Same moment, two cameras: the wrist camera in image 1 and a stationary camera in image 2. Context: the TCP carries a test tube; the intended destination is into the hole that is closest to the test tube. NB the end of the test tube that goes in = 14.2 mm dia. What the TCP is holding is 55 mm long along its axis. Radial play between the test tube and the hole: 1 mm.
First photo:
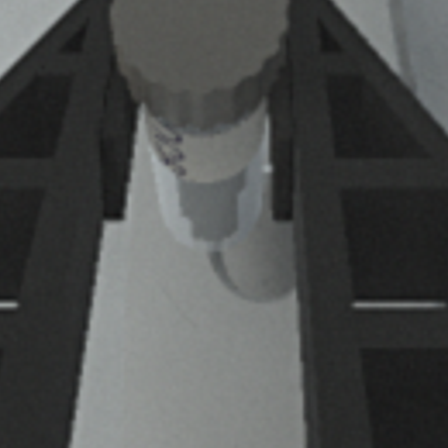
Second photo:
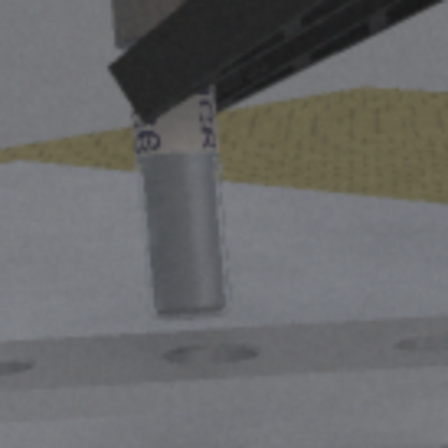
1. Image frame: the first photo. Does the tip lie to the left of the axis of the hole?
Yes

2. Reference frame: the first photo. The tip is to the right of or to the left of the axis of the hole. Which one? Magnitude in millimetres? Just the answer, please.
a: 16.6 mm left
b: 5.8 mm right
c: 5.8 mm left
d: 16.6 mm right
c

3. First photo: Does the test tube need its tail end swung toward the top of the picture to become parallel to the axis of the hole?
No

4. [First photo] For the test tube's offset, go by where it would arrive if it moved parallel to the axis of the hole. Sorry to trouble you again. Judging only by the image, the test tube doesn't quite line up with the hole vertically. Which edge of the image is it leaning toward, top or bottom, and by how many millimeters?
Top, 2.7 mm

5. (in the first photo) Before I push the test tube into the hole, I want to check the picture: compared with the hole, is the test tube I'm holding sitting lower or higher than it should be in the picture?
higher

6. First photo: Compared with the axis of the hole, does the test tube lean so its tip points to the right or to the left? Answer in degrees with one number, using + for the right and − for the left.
-16
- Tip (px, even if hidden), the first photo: (211, 197)
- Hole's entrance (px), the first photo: (266, 231)
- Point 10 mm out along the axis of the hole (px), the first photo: (247, 211)
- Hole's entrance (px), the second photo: (212, 353)
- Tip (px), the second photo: (191, 316)
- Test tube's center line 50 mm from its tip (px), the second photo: (165, 23)
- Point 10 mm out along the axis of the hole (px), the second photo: (208, 296)
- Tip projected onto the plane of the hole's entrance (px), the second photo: (194, 361)
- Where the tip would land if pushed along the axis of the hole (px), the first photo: (226, 213)

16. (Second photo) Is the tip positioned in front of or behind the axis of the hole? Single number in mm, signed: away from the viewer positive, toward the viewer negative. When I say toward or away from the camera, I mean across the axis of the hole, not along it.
-5.6

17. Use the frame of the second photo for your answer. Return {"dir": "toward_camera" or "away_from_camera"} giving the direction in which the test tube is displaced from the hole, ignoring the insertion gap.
{"dir": "toward_camera"}
